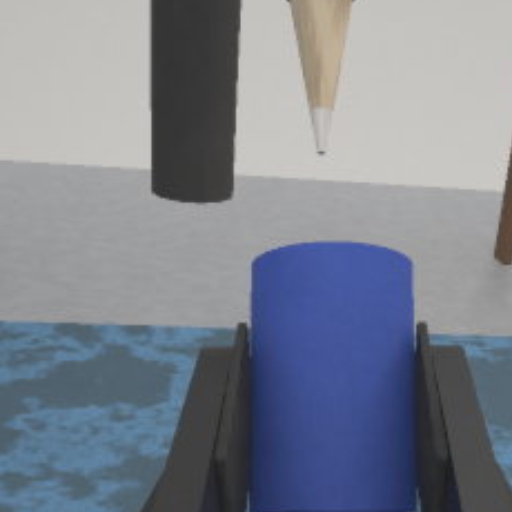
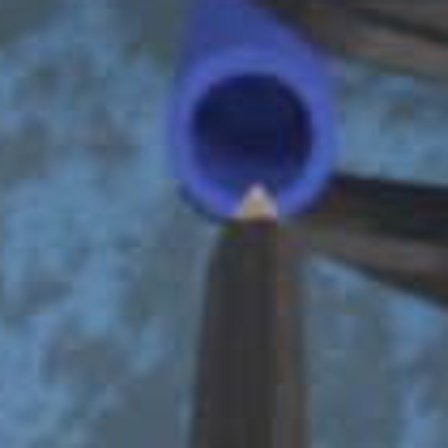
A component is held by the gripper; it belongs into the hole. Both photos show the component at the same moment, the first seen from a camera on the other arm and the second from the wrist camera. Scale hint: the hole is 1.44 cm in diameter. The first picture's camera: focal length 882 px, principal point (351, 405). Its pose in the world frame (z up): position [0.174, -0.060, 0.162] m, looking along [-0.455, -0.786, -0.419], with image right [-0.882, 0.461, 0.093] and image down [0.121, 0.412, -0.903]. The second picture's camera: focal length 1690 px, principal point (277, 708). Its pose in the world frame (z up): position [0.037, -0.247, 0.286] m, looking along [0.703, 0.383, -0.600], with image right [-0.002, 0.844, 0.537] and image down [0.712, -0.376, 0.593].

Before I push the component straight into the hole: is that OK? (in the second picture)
Yes. It's lined up and straight, so guide it straight in.
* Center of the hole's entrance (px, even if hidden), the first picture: (332, 268)
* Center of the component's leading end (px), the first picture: (321, 153)
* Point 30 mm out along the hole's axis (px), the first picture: (330, 39)
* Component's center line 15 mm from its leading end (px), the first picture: (321, 39)
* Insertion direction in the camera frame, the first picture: [0.01, 0.99, -0.15]
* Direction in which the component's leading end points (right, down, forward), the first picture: [0.01, 0.99, -0.15]
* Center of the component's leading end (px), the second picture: (256, 191)
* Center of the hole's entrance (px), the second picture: (251, 137)
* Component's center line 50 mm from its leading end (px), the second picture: (250, 379)
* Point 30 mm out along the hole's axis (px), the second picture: (247, 224)
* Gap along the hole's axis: 14.1 mm
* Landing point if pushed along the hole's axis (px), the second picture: (258, 152)
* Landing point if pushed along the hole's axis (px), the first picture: (322, 264)
